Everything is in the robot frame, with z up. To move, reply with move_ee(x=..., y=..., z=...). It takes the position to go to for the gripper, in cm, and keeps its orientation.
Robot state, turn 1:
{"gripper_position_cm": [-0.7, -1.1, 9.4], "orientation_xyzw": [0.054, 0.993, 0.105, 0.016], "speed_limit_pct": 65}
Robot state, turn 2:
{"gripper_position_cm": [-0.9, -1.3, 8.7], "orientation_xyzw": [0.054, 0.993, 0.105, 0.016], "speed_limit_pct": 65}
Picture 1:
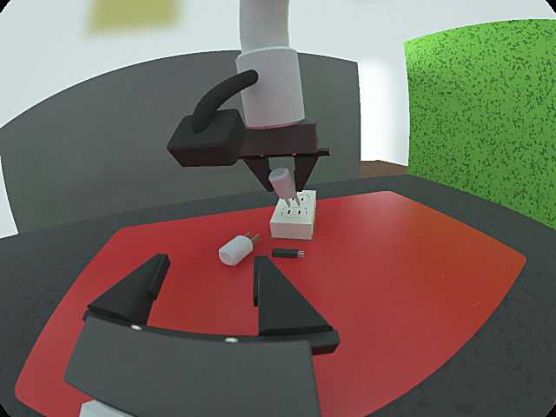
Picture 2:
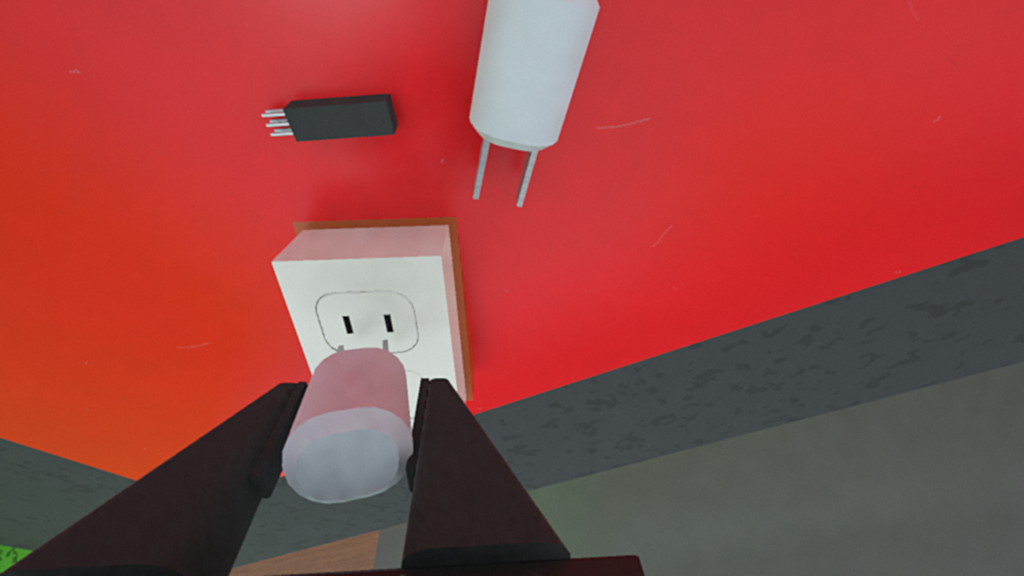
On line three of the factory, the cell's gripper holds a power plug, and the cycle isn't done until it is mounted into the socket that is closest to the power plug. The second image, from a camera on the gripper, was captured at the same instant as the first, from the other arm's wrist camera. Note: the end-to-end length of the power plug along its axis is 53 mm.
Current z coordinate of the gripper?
8.7 cm

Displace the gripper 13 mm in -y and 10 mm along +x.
move_ee(x=0.1, y=-2.6, z=8.7)

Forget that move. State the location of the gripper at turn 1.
[-0.7, -1.1, 9.4]
